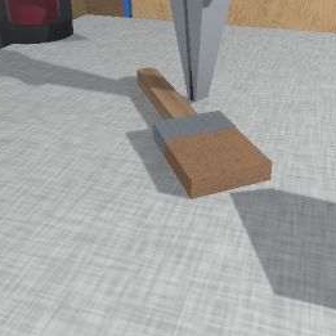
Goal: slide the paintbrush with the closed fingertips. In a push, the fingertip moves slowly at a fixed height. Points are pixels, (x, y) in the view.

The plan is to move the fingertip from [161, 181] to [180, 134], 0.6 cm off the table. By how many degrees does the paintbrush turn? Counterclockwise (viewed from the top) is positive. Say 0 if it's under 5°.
12
